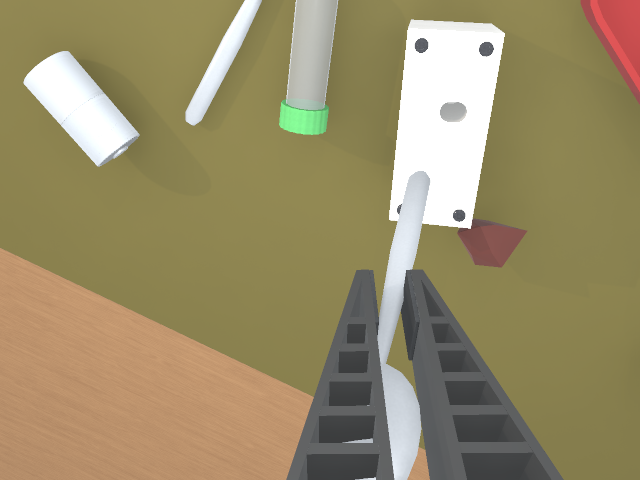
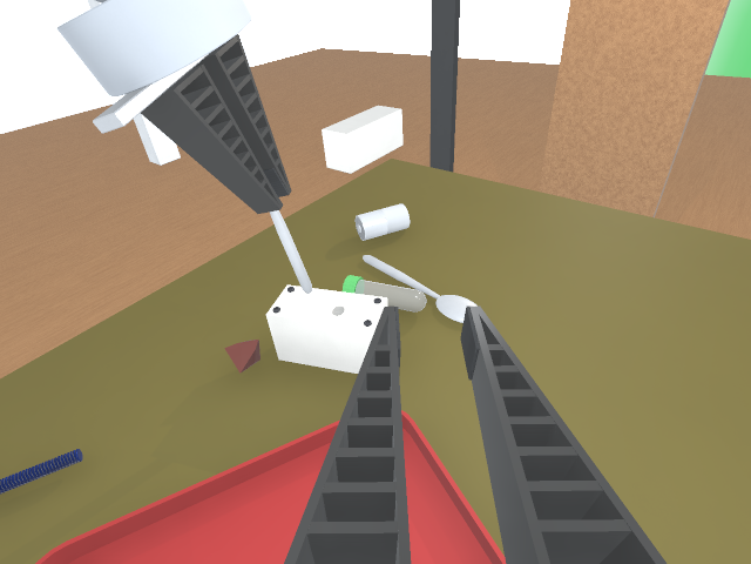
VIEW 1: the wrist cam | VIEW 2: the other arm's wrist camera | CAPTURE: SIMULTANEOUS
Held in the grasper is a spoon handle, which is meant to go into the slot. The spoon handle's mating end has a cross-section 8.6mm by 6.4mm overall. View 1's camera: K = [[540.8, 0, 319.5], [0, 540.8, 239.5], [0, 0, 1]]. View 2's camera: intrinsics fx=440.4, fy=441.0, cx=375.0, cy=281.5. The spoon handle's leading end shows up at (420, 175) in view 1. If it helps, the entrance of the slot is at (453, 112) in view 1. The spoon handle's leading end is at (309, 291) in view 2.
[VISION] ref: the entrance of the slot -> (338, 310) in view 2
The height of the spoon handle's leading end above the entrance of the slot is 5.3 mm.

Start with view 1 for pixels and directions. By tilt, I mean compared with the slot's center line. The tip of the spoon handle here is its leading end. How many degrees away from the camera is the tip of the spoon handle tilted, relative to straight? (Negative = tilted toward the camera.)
-14°
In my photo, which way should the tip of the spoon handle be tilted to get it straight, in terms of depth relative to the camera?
Away from the camera
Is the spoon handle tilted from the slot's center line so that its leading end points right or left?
right
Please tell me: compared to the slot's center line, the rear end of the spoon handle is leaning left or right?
left
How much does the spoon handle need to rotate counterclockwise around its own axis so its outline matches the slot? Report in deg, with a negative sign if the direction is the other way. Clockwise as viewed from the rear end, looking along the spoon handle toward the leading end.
-14
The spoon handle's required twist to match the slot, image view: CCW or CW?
CW
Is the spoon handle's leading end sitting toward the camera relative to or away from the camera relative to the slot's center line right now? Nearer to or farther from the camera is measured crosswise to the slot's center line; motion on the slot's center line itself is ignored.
away
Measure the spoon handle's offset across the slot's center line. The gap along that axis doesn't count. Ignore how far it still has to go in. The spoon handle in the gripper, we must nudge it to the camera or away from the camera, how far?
To the camera, 22.1 mm.
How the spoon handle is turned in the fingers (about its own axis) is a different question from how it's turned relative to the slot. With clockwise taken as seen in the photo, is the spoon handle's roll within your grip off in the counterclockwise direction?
Yes
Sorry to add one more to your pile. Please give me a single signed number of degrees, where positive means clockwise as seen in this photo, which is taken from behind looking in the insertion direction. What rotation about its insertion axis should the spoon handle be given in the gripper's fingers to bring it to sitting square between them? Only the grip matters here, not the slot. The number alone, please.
15
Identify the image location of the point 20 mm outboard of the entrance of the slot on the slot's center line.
(455, 124)
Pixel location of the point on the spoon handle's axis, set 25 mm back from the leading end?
(411, 213)
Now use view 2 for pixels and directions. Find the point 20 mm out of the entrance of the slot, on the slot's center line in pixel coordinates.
(334, 287)
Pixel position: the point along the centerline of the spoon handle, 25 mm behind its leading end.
(295, 260)
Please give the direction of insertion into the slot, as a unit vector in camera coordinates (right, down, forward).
[0.07, 0.80, 0.60]
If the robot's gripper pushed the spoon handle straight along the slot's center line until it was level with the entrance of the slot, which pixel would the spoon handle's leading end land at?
(310, 297)
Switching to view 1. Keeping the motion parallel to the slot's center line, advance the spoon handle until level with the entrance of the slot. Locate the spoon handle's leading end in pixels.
(420, 170)
